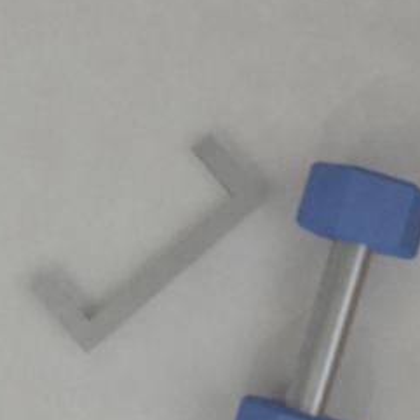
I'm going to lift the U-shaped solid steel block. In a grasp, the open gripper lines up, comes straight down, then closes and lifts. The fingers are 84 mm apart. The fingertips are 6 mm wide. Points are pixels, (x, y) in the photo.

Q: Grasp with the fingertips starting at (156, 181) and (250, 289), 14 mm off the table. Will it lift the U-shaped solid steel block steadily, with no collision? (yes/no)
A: no
